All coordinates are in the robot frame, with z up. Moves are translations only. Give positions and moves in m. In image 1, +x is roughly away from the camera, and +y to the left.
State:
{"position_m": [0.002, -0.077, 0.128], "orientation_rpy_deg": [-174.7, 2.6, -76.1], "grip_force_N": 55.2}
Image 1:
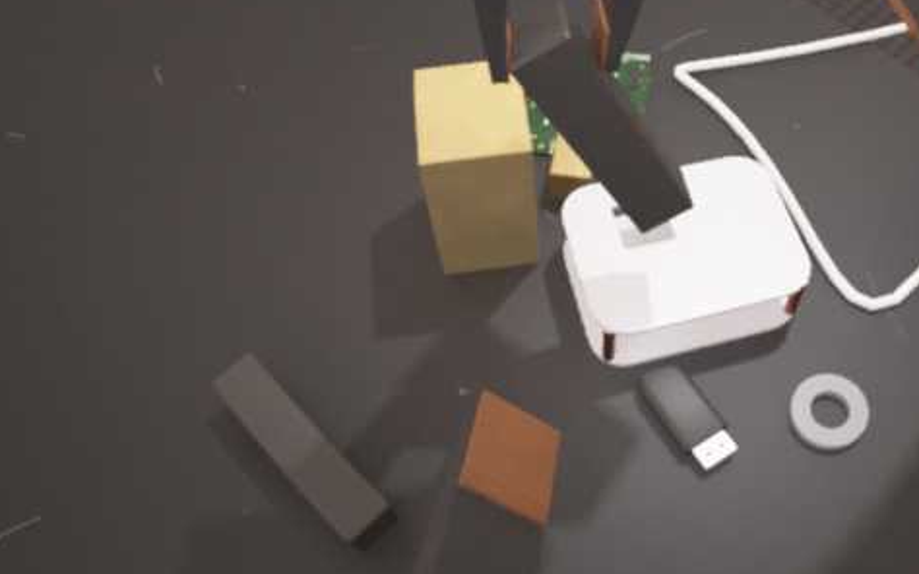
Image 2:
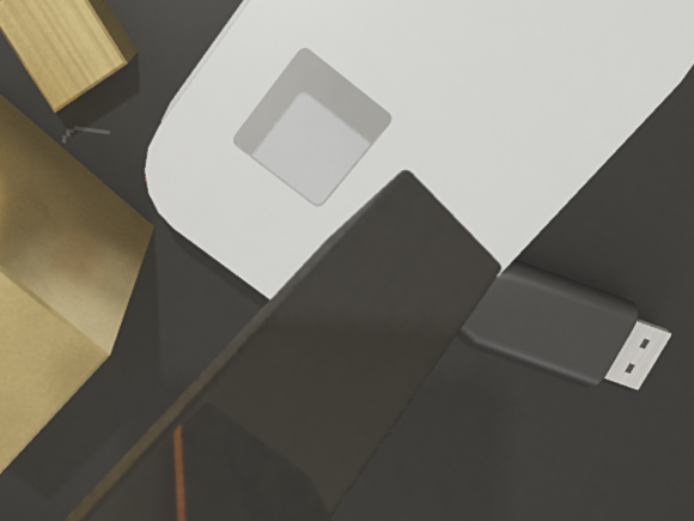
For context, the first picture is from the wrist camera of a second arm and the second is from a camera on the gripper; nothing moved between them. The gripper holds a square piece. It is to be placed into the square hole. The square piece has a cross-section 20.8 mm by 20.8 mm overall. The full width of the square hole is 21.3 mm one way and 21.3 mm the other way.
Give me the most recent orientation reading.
[-174.7, 2.6, -76.1]

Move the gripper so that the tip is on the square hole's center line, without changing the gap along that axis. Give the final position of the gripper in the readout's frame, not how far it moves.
[0.019, -0.072, 0.128]
